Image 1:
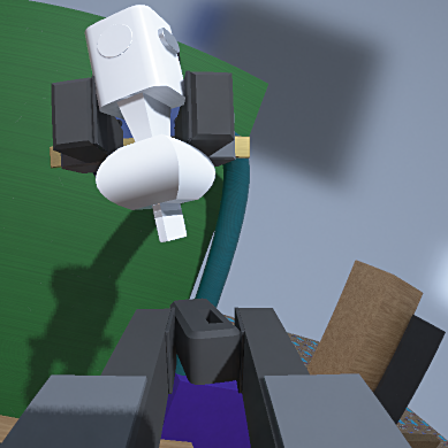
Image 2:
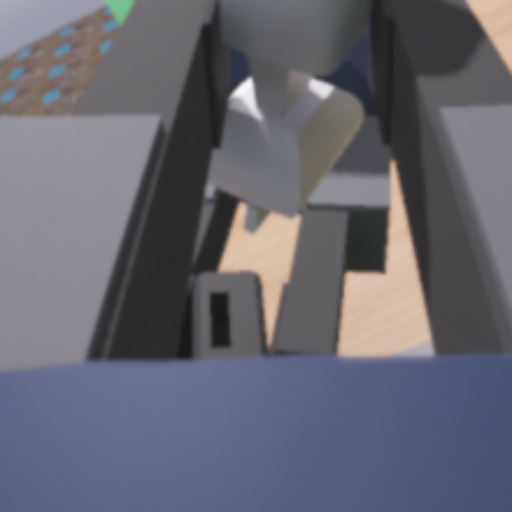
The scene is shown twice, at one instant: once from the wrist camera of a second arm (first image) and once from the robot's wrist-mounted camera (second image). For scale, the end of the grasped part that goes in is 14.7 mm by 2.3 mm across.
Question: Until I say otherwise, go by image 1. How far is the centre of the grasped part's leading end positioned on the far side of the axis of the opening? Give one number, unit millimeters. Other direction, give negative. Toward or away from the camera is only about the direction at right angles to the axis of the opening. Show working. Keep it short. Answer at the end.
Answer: Image 1: tip at (174, 239), opening at (209, 315)
Image 2: tip at (264, 212), opening at (220, 319)
Let g be the gap along the axis, d the offset away from image 1's camera, and s the offset to the right in image 1
s ≈ -9.9 mm
In image 1 it looks 22.4 mm out along the axis: 0.96 g + 0.27 d + 0.01 s = 22.4
In image 2 it looks 20.5 mm out along the axis: 0.66 g - 0.73 d + 0.19 s = 20.5
Solving: g = 25.6 mm, d = -7.5 mm
Final answer: -7.5
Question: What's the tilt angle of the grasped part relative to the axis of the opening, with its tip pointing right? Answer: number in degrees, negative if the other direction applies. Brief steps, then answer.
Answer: Tip at (174, 239)
50 mm back along its center line: (140, 81)
If it were straight, that would be at (166, 75)
The difference has a component of 27.3 px left
At about 3.46 px/mm, that's 27.3 / 3.46 = 7.9 mm
Its rear end leans asin(7.9 / 50) = 9° that way, so its tip points right
Final answer: 9
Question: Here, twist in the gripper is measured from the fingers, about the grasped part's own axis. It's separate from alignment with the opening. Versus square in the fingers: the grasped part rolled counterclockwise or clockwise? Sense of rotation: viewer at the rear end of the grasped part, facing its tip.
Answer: Clockwise
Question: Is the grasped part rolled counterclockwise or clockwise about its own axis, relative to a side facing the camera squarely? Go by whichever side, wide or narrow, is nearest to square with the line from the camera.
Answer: Clockwise
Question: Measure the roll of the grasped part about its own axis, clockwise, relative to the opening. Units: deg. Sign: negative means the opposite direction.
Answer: 31
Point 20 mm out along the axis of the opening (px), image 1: (208, 254)
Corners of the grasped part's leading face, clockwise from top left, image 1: (160, 242), (179, 237), (186, 236), (168, 241)
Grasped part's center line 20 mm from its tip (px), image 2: (277, 134)
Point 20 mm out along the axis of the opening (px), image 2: (212, 254)
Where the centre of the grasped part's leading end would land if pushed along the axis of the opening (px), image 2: (269, 297)
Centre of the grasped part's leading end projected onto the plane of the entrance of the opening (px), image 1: (178, 323)
